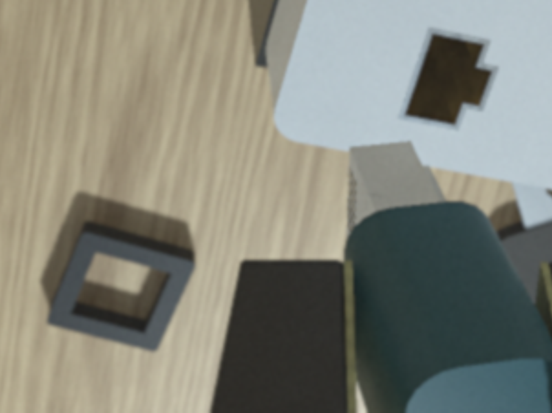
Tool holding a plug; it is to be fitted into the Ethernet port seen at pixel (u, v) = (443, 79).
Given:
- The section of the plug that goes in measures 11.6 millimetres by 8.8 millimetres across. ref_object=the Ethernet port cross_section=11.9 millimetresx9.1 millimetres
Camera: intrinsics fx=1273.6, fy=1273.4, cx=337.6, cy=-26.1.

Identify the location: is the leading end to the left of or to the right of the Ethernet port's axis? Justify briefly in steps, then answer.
Leading end at (377, 188), Ethernet port at (443, 79)
Gap along the axis ≈ 24.2 mm
Pushed straight in, it lands at (350, 79)
Its miss has a component of 88.7 px to the left
Scale that way ≈ 8.05 px/mm
Offset = 88.7 / 8.05 = 11.0 mm
Answer: left
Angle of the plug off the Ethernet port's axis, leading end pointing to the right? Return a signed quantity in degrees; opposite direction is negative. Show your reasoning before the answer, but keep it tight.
Leading end at (377, 188)
30 mm back along its center line: (460, 387)
If it were straight, that would be at (425, 385)
The difference has a component of 32.8 px to the right
At about 11.73 px/mm, that's 32.8 / 11.73 = 2.8 mm
Its rear end leans asin(2.8 / 30) = 5° that way, so its leading end points to the left
Answer: -5
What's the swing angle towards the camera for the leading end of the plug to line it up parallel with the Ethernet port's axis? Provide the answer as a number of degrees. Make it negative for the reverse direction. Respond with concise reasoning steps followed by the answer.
If it were straight, the plug would be seen about 34° from end-on
It's seen about 37° from end-on
Its rear end leans 37 - 34 = 3° further from the camera, so its leading end points nearer to the camera
Answer: -3
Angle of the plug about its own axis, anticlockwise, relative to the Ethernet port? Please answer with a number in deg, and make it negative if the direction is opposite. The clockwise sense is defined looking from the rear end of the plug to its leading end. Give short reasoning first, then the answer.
Across its leading end, its midline runs from (337, 193) to (417, 184)
Matched to the Ethernet port, that would run from (338, 184) to (415, 193)
So it's rolled about 15° anticlockwise
Answer: 15
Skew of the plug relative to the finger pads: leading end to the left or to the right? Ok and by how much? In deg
11° left
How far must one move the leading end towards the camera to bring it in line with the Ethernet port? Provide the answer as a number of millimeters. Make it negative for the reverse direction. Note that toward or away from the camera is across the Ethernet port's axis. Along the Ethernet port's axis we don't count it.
-4.0
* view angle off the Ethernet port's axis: 31°
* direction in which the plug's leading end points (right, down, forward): [-0.21, -0.42, 0.88]
